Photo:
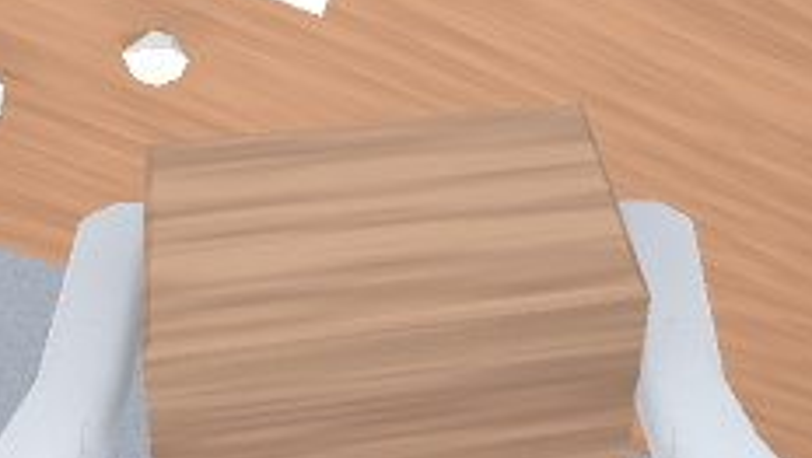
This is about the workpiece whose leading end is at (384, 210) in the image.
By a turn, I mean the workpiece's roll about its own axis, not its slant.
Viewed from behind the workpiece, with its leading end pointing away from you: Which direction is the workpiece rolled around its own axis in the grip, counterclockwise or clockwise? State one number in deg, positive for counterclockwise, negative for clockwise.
-9

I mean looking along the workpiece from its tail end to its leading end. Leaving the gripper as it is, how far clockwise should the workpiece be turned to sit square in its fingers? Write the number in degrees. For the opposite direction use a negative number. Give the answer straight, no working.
-9

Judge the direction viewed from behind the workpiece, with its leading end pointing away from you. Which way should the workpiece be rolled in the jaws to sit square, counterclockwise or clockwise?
counterclockwise

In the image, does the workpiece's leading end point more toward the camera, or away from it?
toward
